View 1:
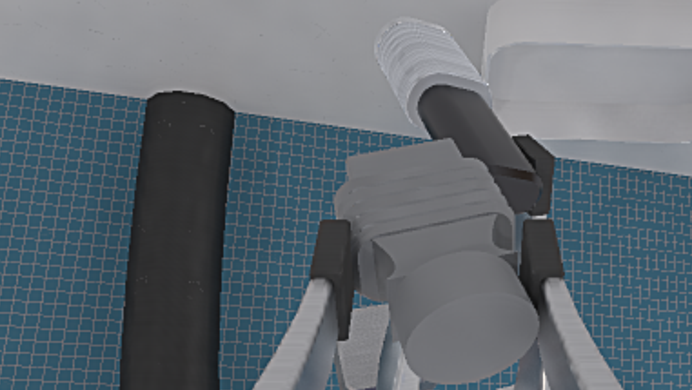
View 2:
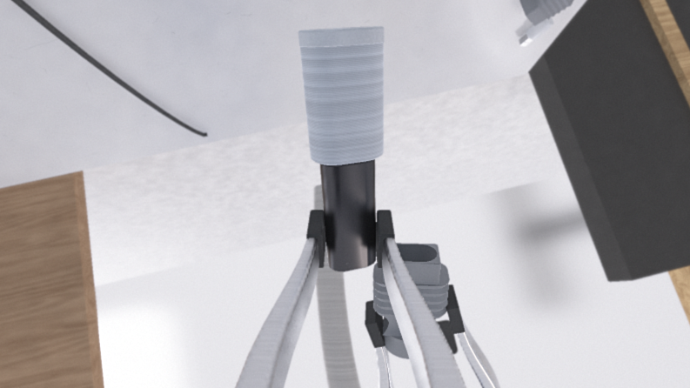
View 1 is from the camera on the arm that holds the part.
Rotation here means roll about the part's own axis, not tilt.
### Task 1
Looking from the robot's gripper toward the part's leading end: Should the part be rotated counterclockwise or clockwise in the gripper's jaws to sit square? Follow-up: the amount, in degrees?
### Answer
Clockwise, 3°
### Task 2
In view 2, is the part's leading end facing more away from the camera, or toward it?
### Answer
Toward
